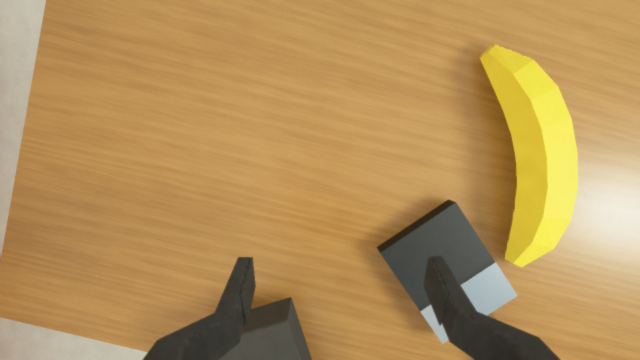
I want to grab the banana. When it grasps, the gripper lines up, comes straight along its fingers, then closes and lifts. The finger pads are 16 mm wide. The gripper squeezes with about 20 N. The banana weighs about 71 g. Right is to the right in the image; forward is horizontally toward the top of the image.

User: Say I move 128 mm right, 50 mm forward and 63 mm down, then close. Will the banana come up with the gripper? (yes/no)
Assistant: yes

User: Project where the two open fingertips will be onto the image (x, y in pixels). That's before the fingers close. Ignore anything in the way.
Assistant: (485, 151) and (605, 151)

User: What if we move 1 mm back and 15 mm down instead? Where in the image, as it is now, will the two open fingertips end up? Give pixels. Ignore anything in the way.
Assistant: (260, 263) and (415, 262)

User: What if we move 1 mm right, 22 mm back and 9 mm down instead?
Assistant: (261, 310) and (420, 309)

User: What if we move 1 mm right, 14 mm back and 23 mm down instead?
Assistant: (265, 280) and (411, 280)

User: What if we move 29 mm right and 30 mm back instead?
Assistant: (322, 338) and (489, 337)

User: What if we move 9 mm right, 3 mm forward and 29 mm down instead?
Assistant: (282, 245) and (425, 244)

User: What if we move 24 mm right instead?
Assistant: (310, 271) and (481, 270)

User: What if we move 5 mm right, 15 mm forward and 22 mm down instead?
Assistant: (271, 225) and (421, 225)
